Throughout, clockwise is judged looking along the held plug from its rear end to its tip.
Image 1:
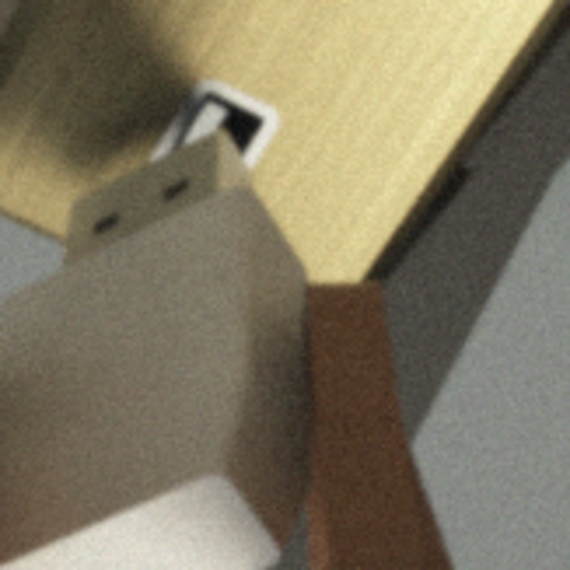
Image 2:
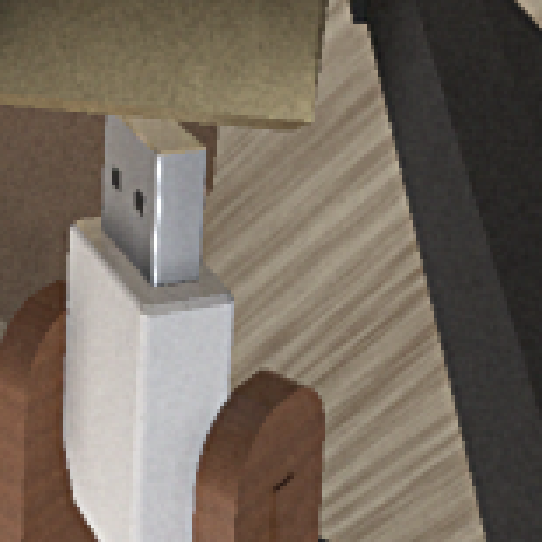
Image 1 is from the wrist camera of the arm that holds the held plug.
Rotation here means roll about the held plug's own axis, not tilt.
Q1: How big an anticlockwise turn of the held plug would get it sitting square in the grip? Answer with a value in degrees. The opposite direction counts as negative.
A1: -29
